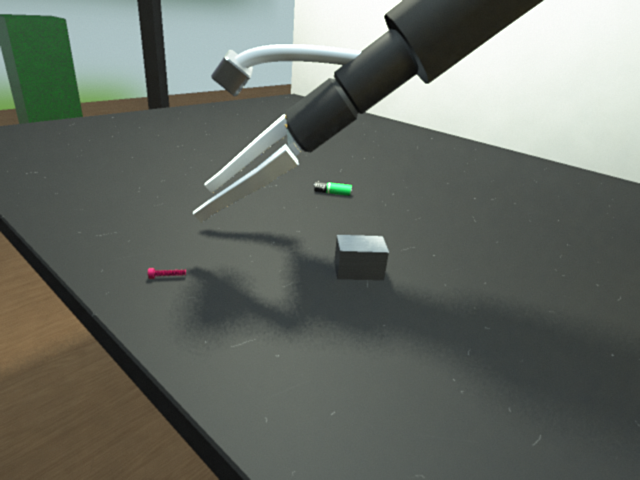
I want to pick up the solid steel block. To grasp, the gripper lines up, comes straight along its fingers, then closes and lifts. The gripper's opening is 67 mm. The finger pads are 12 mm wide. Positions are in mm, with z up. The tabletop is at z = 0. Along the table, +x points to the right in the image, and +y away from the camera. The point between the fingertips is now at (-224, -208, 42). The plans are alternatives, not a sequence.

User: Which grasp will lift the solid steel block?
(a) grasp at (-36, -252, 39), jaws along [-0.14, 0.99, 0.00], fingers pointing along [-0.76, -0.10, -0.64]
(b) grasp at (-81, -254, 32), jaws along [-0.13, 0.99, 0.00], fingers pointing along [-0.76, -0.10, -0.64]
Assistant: (b)
